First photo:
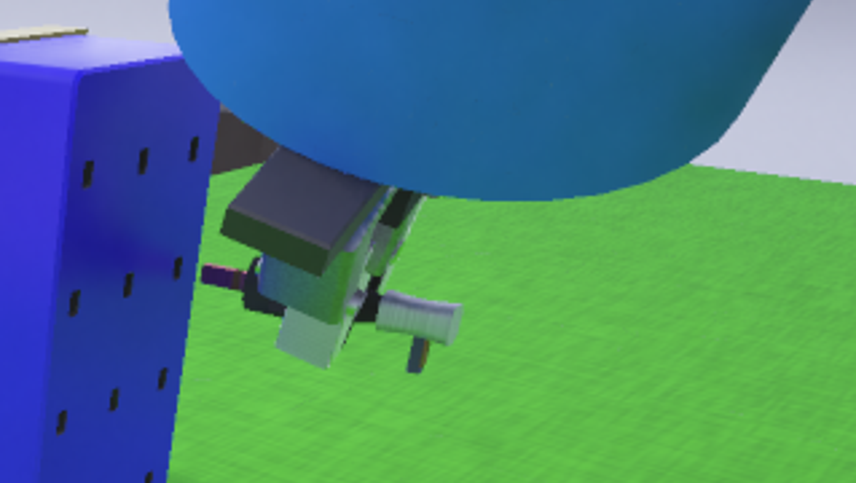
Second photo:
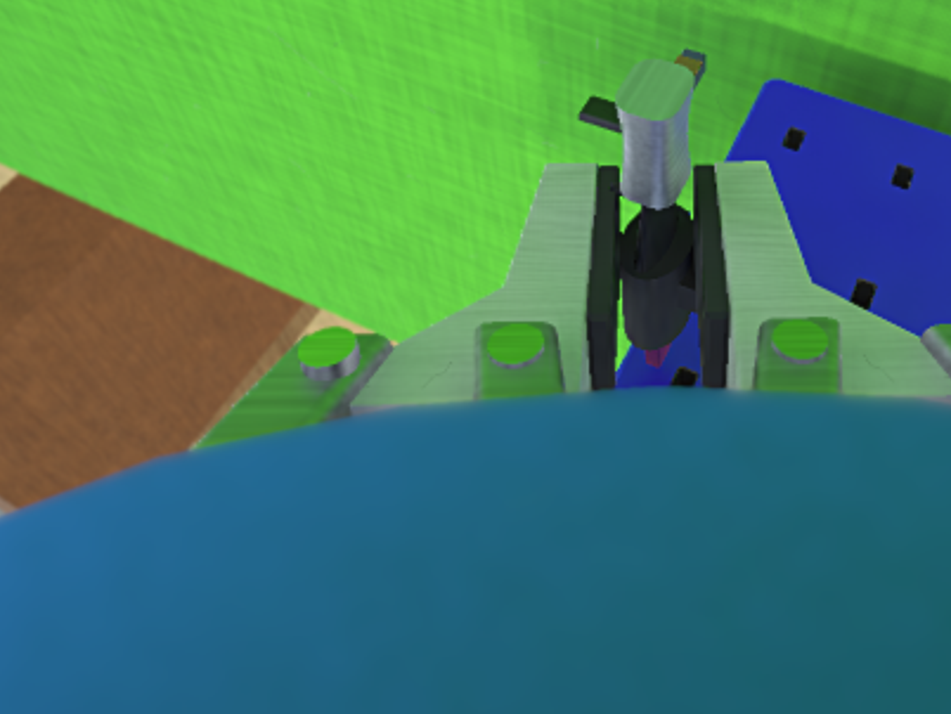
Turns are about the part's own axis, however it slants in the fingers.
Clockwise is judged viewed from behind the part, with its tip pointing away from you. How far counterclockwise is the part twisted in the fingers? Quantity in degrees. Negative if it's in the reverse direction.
-24

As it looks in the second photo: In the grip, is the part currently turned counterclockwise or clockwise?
Clockwise

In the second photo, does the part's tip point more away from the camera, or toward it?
Away
